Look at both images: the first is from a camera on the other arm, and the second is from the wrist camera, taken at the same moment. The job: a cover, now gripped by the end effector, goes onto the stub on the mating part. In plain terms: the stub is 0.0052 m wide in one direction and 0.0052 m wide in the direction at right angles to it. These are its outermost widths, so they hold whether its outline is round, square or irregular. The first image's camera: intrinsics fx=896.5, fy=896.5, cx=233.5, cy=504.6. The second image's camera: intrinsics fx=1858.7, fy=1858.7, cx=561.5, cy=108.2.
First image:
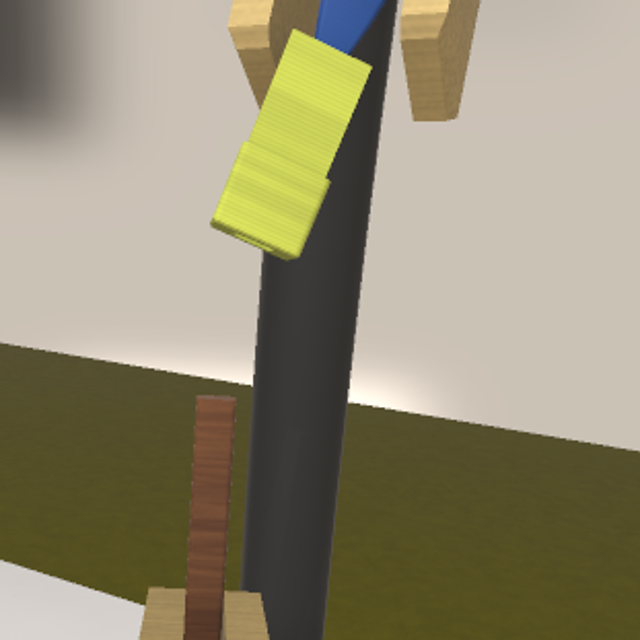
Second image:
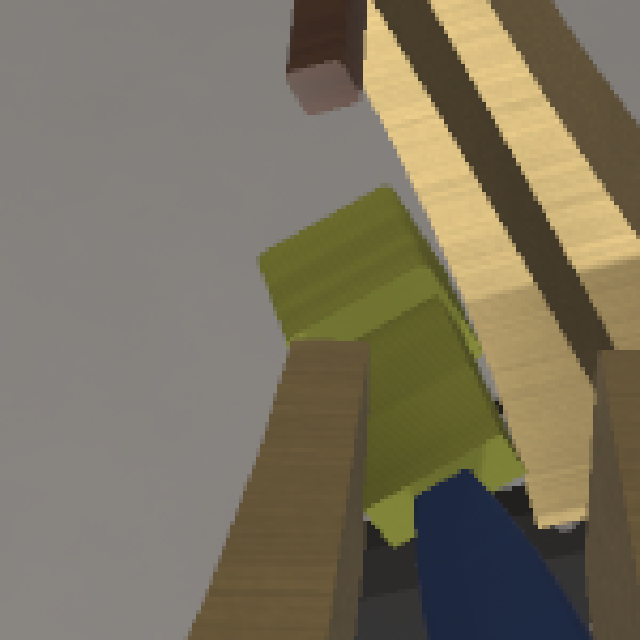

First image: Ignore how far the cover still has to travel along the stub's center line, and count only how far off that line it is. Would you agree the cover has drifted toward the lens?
Yes
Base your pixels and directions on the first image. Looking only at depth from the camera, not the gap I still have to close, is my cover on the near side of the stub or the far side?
It's on the near side.
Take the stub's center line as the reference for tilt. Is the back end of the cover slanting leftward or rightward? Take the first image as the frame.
It slants rightward.
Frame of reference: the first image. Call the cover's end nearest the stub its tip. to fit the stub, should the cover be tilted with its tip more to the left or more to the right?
right
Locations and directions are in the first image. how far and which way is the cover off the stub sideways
3.4 mm right
